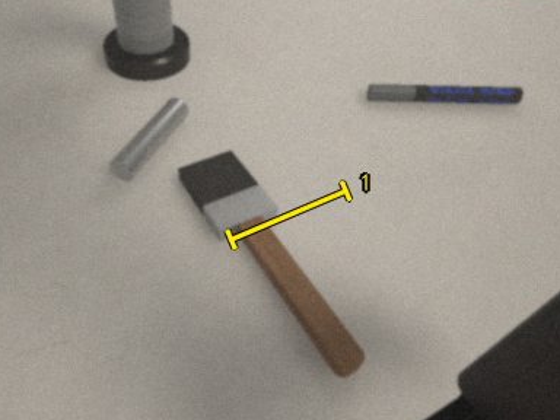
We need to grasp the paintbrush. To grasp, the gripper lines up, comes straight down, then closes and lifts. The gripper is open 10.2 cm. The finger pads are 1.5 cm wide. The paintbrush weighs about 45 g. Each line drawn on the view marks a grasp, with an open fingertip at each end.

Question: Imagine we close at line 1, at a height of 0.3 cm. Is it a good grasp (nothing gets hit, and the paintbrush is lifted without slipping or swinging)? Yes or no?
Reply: No
